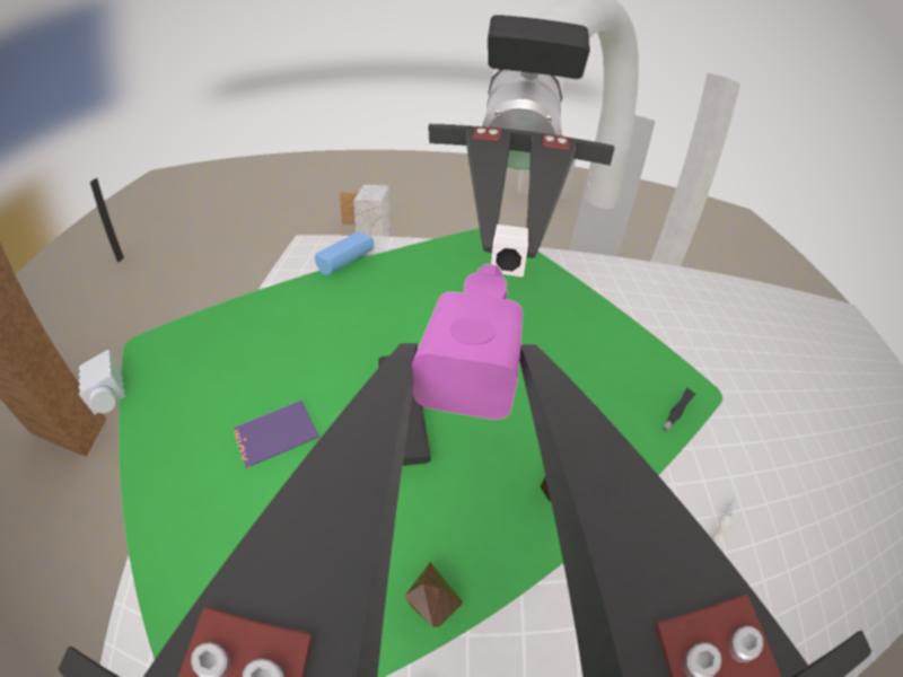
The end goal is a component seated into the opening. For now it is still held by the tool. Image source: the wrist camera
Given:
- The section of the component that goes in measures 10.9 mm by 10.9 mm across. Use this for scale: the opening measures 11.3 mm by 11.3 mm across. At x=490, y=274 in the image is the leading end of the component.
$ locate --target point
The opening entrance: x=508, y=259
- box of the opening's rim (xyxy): [495, 247, 521, 271]
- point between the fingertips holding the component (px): x=468, y=348
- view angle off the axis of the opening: 25.5°
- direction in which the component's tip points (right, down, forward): [0.19, -0.60, 0.78]
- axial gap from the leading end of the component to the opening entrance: 0.6 mm
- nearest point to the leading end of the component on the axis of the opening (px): x=508, y=260
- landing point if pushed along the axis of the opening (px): x=490, y=274

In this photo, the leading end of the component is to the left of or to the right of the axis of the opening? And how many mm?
left, 7.0 mm

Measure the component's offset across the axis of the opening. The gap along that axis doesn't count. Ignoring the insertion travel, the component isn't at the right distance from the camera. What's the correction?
Bring it closer to the camera.

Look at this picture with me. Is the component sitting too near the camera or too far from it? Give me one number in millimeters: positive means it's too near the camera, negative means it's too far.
-8.5 mm
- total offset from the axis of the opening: 11.0 mm
